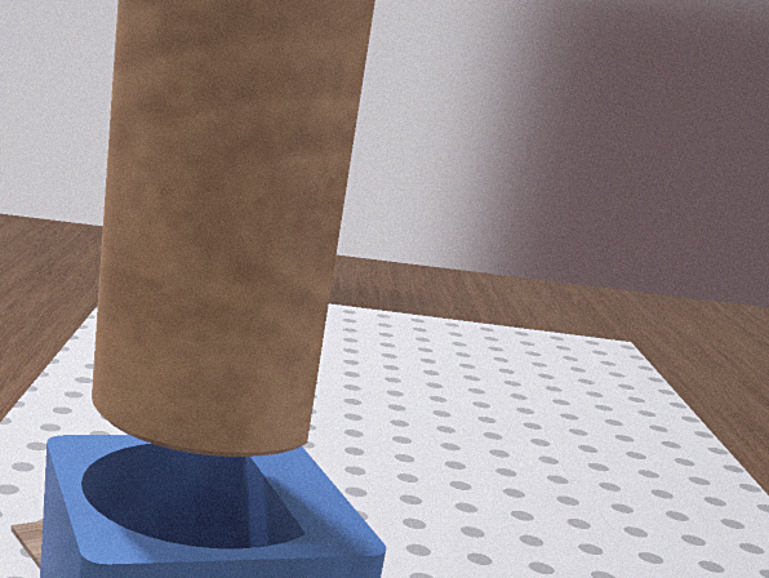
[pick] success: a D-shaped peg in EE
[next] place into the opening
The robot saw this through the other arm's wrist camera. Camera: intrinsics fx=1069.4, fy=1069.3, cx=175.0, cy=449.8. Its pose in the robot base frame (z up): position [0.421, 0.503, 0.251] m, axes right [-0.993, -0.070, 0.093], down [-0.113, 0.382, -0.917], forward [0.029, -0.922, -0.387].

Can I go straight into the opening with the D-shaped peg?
Yes. It's lined up and straight, so guide it straight in.
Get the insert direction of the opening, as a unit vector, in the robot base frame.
[0.00, 0.00, -1.00]
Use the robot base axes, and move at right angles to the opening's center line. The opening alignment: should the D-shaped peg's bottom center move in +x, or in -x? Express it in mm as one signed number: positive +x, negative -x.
-0.5
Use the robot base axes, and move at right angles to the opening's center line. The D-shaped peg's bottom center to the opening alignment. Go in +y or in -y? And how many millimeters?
-y, 0.2 mm
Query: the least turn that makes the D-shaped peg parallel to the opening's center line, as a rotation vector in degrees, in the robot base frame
[0, 0, 0]
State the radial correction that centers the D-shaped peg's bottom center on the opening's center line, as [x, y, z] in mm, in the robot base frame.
[-0.5, -0.2, 0.0]
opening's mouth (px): [204, 489]
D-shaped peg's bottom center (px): [210, 411]
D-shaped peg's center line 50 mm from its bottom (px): [247, 81]
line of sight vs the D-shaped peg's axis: 69°
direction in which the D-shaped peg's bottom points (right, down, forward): [-0.09, 0.92, 0.39]
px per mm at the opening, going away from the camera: 2.6
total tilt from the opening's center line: 0°
